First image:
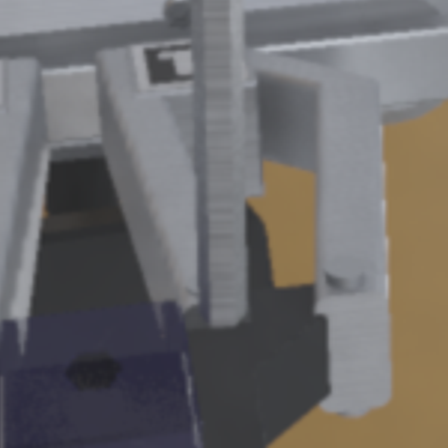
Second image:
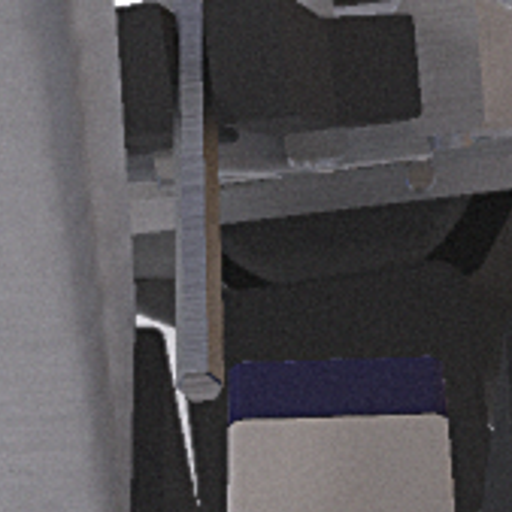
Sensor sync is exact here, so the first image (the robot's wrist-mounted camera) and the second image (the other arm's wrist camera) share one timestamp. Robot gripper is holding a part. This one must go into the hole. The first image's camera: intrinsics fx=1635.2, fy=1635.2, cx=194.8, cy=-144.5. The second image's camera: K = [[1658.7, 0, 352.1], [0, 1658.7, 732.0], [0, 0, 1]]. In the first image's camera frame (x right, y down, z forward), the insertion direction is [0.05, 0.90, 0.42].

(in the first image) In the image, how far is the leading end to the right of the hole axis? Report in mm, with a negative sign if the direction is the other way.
10.5

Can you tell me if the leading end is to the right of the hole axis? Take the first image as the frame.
Yes

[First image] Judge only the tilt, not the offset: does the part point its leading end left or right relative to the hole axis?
Left

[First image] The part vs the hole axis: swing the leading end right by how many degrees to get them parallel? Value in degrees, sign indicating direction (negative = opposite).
2

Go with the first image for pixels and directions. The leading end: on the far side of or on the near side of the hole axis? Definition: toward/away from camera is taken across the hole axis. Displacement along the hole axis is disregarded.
Far side

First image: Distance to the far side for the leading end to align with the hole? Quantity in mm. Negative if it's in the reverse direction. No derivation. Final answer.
-0.9

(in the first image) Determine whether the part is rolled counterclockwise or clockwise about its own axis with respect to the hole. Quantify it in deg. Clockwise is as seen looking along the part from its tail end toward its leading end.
6 deg clockwise
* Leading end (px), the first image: (222, 314)
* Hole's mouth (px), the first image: (92, 369)
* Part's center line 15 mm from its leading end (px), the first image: (219, 156)
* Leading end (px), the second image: (200, 388)
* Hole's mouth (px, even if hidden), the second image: (338, 423)
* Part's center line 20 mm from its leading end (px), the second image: (197, 204)
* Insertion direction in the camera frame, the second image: [0.03, 0.87, -0.50]
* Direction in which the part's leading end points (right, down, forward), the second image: [0.06, 0.87, -0.50]
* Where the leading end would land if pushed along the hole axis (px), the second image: (199, 425)
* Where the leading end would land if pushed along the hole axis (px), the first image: (224, 350)
